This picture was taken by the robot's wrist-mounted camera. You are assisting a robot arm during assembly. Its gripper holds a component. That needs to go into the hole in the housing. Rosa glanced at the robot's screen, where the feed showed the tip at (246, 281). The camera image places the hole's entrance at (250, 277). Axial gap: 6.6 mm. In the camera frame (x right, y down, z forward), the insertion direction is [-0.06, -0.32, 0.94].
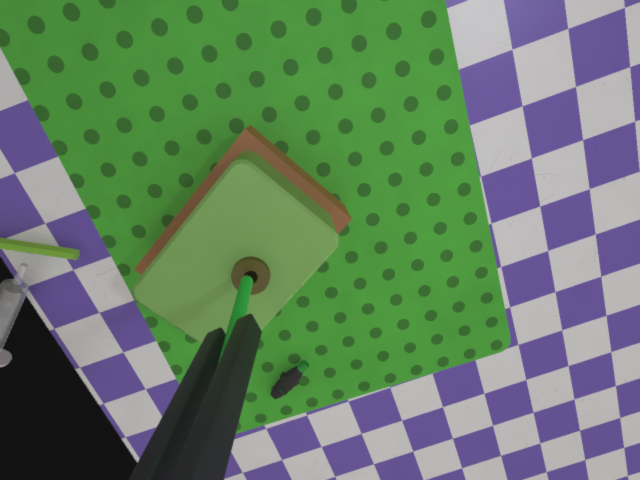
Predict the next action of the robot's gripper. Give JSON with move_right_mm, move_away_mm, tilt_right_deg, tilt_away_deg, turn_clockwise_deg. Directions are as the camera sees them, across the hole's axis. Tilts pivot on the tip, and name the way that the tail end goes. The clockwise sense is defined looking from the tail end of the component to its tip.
{"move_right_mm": 1.4, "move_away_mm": 0.5, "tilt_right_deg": 0, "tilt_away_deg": 0, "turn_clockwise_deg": 0}
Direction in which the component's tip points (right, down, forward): [-0.06, -0.32, 0.94]
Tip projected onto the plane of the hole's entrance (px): (248, 275)
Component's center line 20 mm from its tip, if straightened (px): (242, 299)
